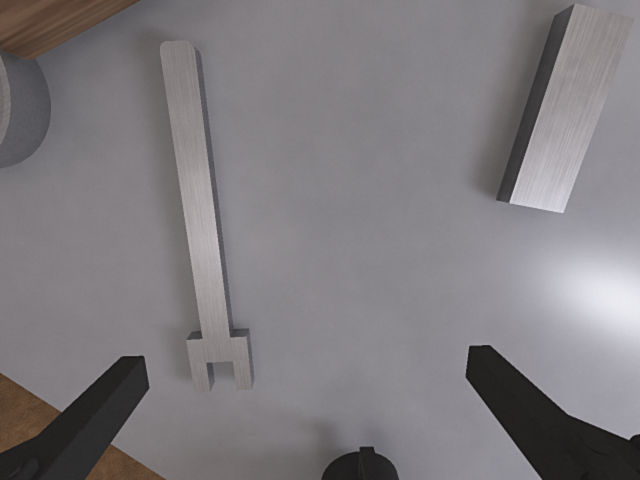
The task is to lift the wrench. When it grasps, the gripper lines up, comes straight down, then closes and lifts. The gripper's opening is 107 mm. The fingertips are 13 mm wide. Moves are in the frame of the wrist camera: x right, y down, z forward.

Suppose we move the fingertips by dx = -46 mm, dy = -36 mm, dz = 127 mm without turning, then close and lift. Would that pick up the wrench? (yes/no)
yes
